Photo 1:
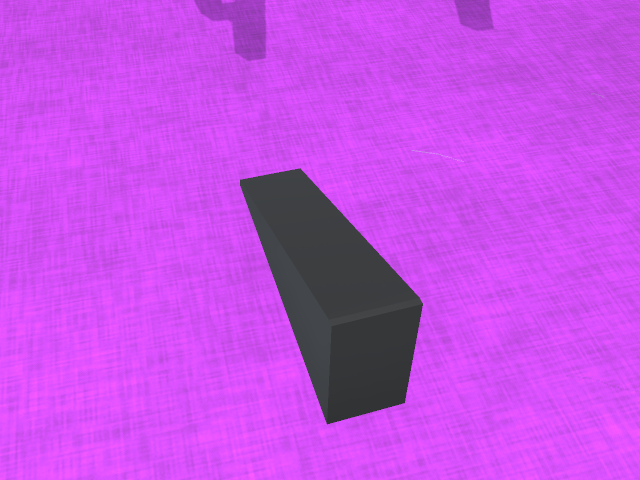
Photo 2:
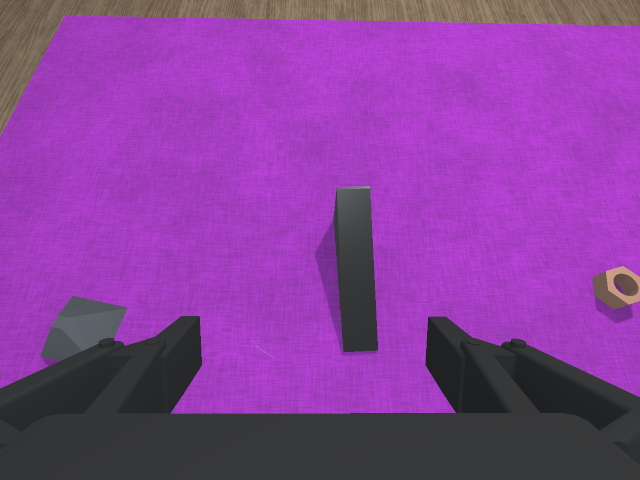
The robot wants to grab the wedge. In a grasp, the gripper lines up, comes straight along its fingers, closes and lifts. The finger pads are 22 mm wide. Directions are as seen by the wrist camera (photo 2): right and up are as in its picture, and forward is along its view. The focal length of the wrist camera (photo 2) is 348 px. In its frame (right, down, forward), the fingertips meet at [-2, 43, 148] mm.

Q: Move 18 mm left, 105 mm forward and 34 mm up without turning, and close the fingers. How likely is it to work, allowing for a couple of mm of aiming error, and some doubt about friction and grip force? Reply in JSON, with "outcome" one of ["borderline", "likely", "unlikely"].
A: {"outcome": "unlikely"}
